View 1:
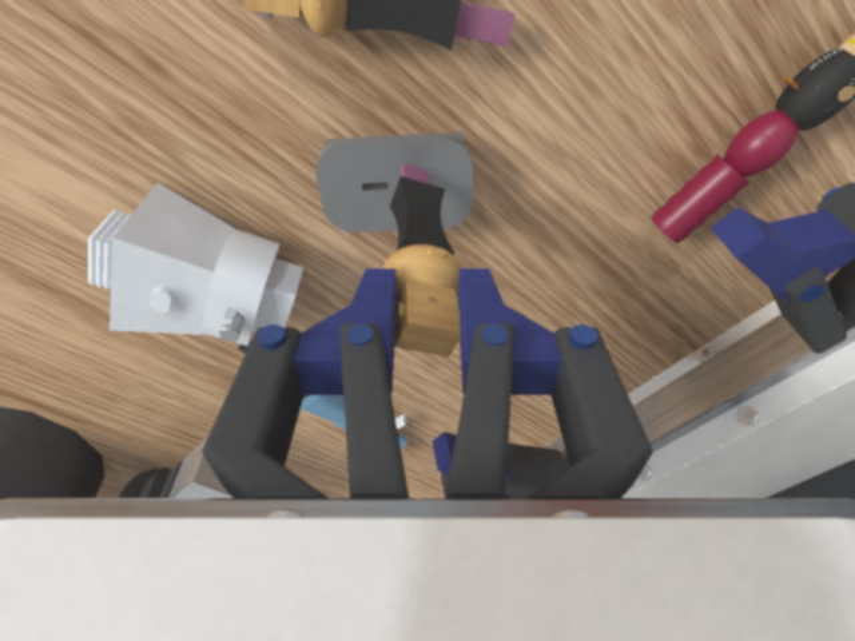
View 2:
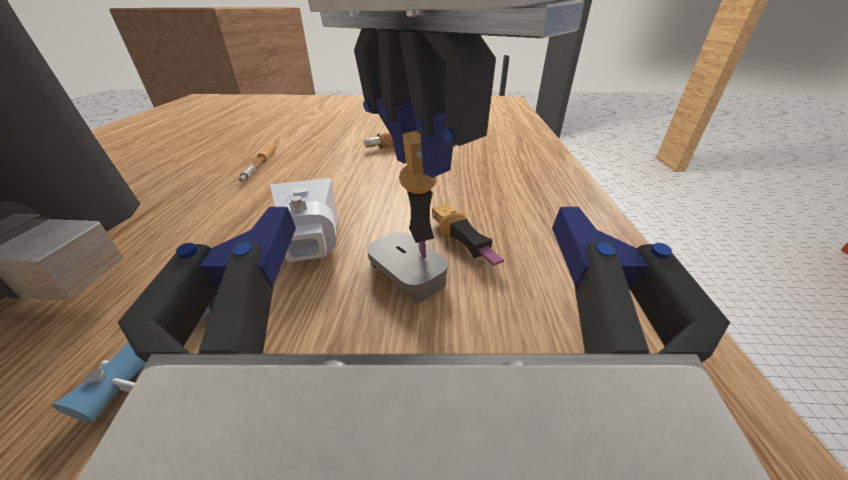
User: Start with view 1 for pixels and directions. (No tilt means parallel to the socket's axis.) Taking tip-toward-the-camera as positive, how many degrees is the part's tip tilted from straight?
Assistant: 5 degrees
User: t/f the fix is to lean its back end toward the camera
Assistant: true
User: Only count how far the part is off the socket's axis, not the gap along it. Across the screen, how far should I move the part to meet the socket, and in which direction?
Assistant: 10.9 mm to the left
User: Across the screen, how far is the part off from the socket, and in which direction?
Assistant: 10.9 mm to the right
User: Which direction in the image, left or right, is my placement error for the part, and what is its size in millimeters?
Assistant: Right, 10.9 mm
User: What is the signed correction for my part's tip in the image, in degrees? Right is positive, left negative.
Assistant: 3°
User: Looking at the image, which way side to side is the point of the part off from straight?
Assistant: Left
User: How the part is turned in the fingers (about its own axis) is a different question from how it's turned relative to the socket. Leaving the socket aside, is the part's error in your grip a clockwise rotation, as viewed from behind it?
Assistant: Yes
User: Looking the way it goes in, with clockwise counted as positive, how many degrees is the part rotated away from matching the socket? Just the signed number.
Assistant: +23
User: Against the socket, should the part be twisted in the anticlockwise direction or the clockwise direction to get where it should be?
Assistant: anticlockwise
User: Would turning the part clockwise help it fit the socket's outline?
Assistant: No.
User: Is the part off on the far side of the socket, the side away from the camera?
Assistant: No
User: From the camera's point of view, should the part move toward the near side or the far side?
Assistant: Toward the far side.
